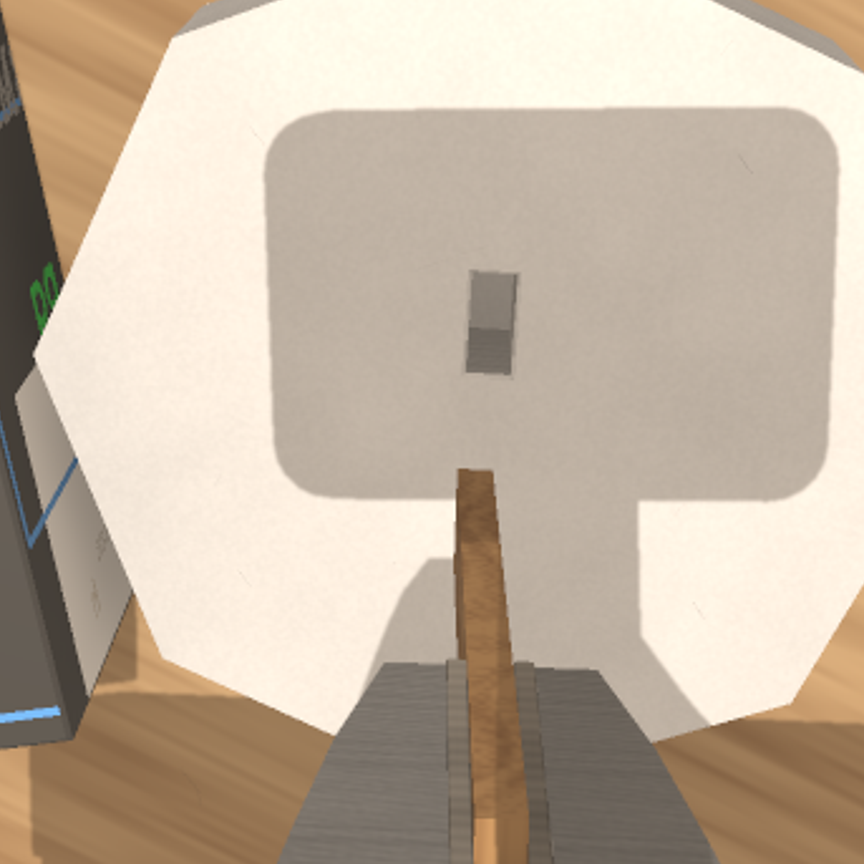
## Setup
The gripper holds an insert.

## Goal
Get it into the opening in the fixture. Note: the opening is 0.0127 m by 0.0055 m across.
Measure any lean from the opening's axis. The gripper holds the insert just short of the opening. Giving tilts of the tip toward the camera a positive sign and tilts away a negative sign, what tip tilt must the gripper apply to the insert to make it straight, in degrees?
+3°

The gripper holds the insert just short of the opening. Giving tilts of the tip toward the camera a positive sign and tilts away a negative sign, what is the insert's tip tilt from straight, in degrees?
-3°

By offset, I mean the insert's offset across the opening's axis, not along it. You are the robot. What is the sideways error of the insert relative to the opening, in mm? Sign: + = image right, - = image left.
-2 mm

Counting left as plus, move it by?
-2 mm

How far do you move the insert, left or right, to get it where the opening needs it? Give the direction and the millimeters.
2 mm right

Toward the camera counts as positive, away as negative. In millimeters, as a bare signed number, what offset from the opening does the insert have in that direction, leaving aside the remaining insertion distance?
-14

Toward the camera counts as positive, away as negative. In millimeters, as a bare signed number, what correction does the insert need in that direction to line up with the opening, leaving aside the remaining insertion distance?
14

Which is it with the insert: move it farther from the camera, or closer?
Move it closer to the camera, 14 mm.

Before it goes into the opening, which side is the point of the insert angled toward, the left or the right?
It's angled toward the left.
